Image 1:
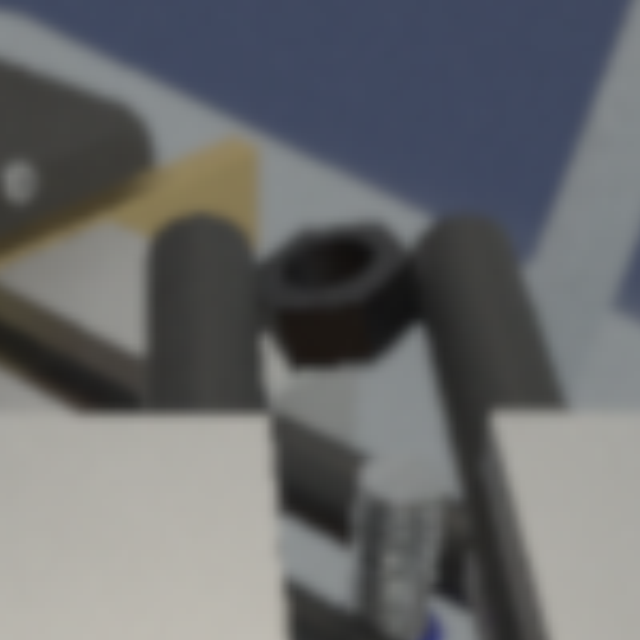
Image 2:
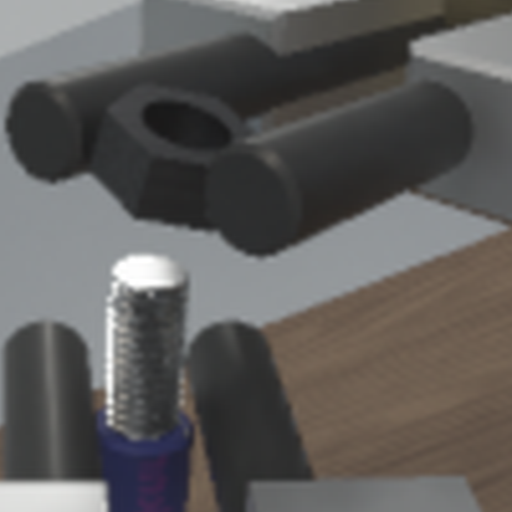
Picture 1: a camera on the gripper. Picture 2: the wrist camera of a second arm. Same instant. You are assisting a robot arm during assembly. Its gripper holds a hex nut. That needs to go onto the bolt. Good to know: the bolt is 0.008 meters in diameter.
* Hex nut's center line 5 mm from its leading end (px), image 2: (181, 142)
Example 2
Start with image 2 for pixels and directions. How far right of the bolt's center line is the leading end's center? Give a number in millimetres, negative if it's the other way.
1.0
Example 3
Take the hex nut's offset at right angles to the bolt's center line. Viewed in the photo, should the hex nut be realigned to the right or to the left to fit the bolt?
Left
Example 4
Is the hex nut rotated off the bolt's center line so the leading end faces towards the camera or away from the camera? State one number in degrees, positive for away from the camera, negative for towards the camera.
10
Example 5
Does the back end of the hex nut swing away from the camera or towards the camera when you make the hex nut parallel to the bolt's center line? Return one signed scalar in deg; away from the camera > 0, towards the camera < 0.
10
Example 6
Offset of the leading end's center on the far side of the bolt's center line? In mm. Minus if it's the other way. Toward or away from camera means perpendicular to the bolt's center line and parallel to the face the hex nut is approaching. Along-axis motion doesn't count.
-7.6
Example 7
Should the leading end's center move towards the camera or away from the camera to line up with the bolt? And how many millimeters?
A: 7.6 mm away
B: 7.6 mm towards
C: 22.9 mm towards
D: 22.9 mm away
A
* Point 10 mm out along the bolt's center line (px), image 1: (413, 383)
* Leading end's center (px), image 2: (166, 188)
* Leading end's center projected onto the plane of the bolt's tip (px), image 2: (159, 306)
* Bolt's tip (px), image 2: (151, 272)
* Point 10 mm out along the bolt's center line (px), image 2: (156, 178)
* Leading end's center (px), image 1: (345, 328)
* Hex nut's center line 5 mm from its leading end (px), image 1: (333, 280)
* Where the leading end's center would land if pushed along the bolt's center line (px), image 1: (337, 441)
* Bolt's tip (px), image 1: (403, 477)
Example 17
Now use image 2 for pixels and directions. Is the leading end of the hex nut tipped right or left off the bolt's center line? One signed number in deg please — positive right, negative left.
-12
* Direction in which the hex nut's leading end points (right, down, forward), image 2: [-0.19, 0.77, 0.61]
